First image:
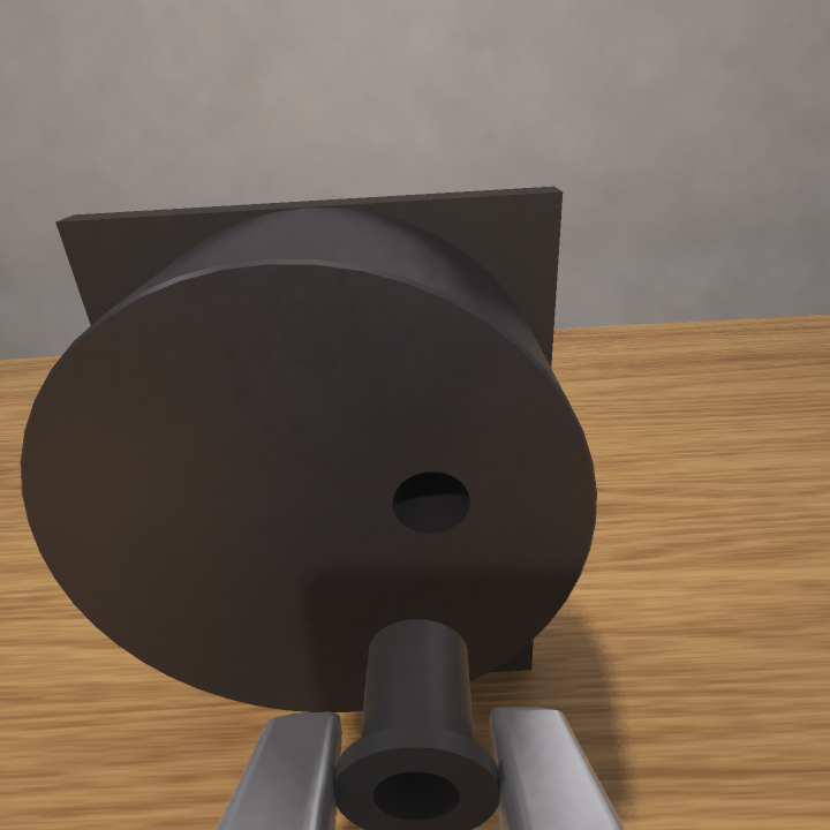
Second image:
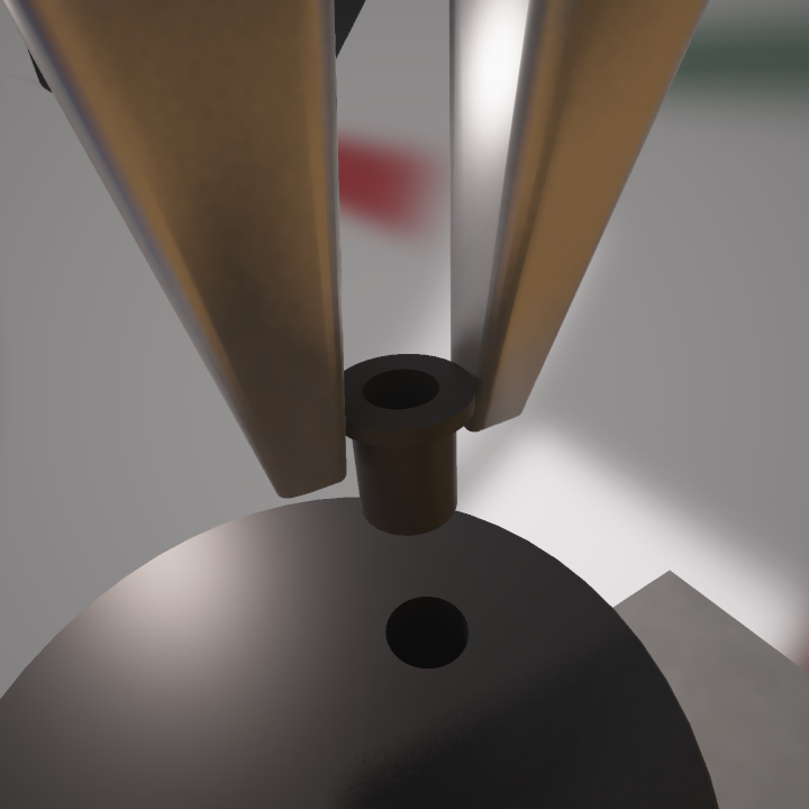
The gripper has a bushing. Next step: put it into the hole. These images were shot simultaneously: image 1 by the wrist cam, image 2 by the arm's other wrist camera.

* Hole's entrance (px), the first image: (431, 503)
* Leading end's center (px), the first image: (418, 653)
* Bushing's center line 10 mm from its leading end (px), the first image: (417, 734)
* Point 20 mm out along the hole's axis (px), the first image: (437, 598)
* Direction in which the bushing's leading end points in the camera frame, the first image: [0.02, -0.48, 0.88]
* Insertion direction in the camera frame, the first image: [-0.02, -0.48, 0.88]
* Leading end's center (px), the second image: (409, 500)
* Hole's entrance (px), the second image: (427, 630)
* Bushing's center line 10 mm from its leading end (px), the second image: (404, 434)
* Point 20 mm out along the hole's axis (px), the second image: (425, 534)
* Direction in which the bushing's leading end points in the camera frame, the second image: [0.06, 0.85, 0.52]
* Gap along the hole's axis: 0.0279 m
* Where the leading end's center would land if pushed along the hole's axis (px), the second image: (413, 643)
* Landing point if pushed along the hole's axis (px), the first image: (414, 508)
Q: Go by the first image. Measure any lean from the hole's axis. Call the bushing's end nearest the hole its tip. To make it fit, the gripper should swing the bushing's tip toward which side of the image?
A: Left
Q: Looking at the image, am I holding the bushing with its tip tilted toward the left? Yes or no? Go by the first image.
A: No
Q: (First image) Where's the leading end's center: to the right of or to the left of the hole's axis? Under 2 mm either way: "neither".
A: Left
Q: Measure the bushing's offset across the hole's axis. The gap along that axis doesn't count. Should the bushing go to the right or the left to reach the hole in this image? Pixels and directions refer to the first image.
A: The right
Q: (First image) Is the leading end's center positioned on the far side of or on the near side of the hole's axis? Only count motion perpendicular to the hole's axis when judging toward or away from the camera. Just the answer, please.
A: Far side
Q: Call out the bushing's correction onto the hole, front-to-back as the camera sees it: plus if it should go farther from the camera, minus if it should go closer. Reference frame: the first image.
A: -0.8 mm
